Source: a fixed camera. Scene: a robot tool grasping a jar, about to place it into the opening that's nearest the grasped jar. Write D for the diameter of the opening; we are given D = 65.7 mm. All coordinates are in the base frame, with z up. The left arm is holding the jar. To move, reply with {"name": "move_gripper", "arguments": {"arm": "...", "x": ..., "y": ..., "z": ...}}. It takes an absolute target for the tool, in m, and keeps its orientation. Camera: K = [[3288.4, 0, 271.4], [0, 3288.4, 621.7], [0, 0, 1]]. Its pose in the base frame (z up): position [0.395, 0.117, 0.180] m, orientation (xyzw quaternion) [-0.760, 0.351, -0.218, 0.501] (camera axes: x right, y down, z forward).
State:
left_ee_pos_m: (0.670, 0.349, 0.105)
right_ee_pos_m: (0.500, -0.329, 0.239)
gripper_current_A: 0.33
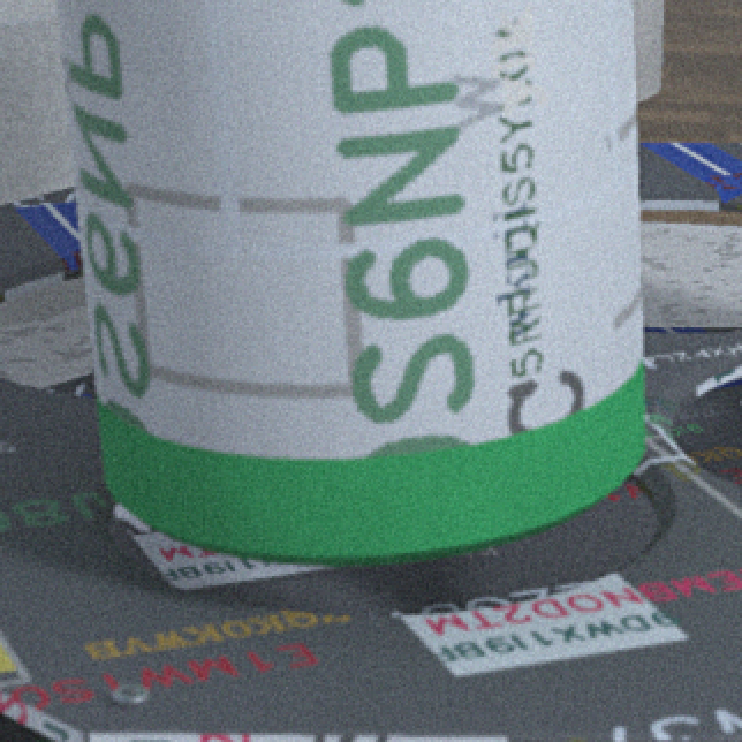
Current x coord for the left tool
0.670 m

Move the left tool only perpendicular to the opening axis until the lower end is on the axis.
{"name": "move_gripper", "arguments": {"arm": "left", "x": 0.676, "y": 0.353, "z": 0.105}}

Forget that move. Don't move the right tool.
{"name": "move_gripper", "arguments": {"arm": "right", "x": 0.500, "y": -0.329, "z": 0.239}}

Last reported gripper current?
0.33 A
